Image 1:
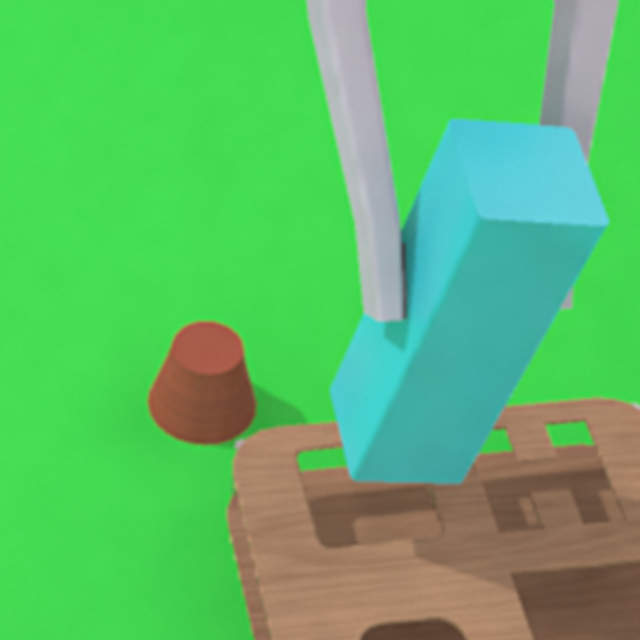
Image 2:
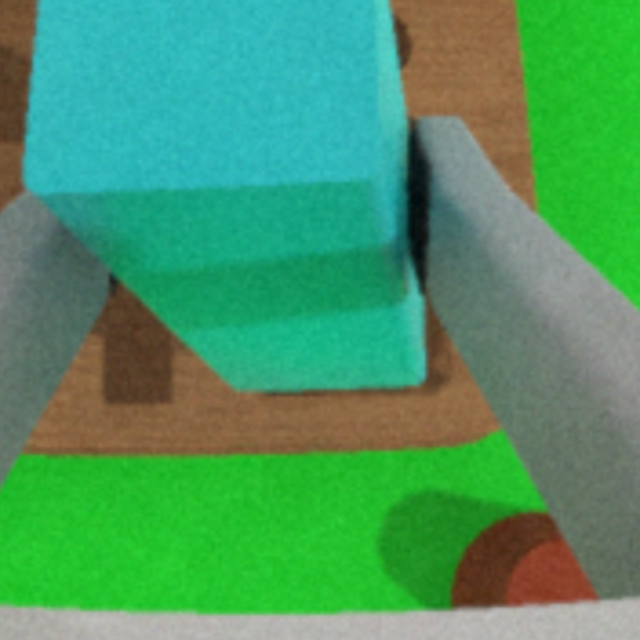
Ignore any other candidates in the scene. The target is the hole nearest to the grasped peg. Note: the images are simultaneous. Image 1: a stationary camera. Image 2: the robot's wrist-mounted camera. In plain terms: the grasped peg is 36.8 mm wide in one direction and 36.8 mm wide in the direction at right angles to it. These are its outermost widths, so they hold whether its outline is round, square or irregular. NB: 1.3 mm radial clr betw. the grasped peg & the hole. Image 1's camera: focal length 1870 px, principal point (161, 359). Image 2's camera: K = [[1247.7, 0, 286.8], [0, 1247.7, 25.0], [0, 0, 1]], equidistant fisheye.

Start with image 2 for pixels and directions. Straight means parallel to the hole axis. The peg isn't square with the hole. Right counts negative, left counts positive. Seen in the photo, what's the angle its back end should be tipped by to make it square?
-9°
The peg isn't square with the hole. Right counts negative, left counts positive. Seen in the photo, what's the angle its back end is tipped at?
9°
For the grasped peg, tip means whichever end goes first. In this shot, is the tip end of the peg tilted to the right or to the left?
It's tilted to the right.
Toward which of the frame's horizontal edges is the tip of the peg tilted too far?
Toward the bottom edge
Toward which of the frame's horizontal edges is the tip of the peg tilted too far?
Toward the bottom edge
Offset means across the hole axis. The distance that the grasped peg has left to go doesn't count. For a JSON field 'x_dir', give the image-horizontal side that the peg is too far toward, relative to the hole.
left
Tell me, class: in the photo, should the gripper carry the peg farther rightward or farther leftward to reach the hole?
It should carry it farther rightward.
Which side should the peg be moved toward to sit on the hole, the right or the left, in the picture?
right
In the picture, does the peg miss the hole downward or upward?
It misses downward in the picture.
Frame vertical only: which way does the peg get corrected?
Toward the top
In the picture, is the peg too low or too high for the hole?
It's too low in the picture.
